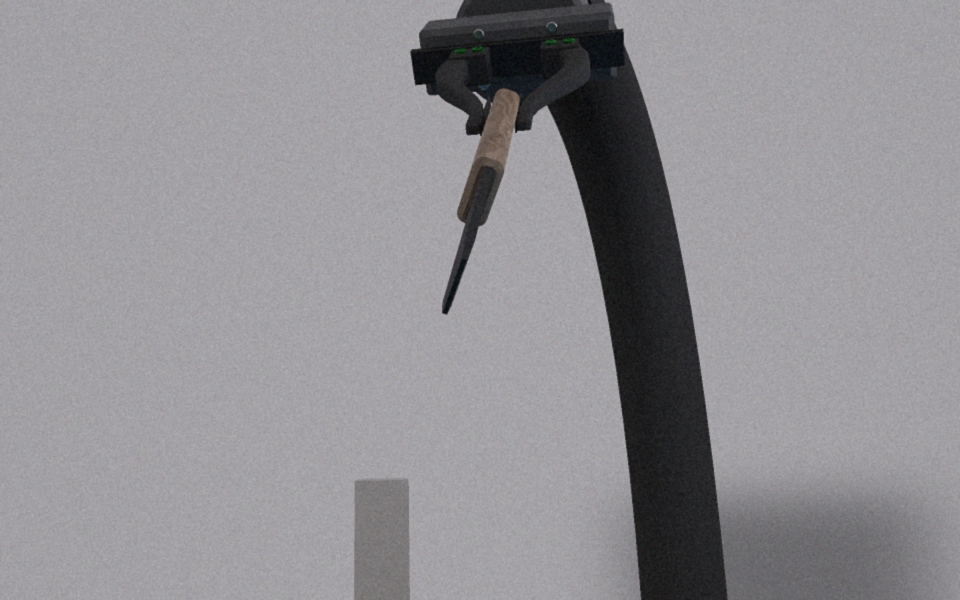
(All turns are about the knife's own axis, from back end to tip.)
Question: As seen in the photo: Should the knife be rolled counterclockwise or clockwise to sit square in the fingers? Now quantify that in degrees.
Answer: Counterclockwise, 25°
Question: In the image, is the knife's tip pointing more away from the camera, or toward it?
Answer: Toward
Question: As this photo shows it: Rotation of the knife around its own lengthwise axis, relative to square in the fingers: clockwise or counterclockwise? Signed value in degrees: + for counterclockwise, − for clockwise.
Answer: -25
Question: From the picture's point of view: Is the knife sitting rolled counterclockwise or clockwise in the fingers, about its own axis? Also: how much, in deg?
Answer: Clockwise, 25°
